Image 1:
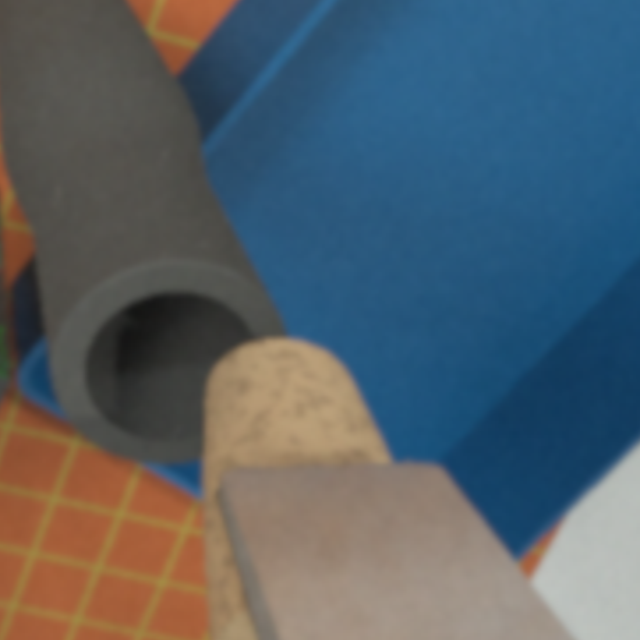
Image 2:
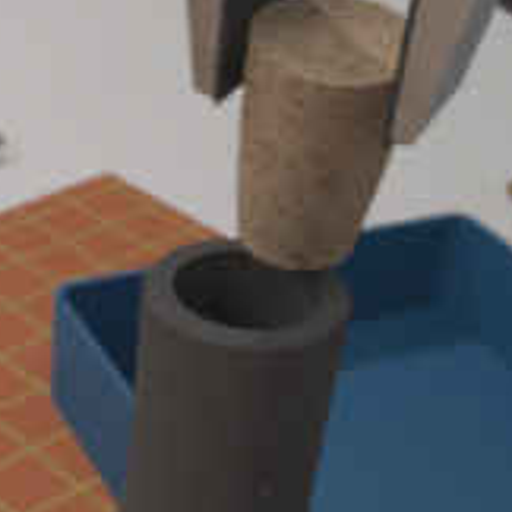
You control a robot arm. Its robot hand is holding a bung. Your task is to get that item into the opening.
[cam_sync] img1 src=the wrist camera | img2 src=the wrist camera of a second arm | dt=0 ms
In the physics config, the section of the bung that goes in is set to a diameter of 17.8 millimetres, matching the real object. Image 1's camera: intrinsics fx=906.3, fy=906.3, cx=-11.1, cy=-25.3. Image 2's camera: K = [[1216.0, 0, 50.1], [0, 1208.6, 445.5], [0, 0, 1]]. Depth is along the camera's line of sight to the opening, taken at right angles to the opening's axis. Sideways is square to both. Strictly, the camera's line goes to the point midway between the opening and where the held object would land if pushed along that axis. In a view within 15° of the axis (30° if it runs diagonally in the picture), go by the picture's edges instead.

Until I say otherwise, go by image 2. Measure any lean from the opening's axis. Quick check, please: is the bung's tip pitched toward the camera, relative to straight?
No
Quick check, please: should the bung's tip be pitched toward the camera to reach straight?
Yes
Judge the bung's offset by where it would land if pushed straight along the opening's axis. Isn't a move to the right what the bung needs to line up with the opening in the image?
No
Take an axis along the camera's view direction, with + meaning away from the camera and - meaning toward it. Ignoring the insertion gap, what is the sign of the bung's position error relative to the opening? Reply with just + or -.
+
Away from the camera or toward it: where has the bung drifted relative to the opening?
Away from it
